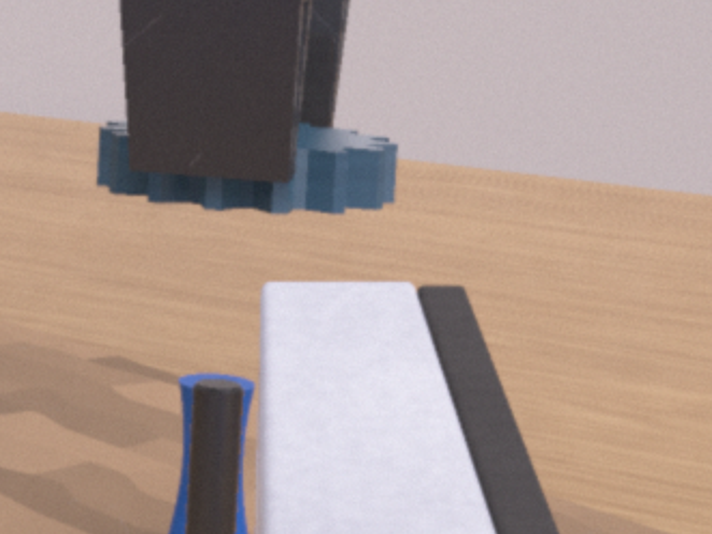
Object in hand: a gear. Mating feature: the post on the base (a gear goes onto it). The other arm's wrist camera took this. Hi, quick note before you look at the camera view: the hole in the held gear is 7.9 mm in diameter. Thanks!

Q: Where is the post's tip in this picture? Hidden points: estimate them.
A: [218, 383]
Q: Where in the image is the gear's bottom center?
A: [244, 191]
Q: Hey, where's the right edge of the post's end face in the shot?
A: [239, 384]
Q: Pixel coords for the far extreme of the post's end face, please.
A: [219, 378]
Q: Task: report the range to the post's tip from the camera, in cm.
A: 25.5 cm
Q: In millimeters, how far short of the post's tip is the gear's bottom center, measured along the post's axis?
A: 24 mm
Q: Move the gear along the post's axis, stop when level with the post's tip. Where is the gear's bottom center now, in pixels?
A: [233, 384]
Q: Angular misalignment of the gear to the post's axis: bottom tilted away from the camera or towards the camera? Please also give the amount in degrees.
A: 0 degrees
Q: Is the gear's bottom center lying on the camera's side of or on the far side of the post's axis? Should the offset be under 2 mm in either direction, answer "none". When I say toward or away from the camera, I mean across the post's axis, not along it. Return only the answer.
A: none
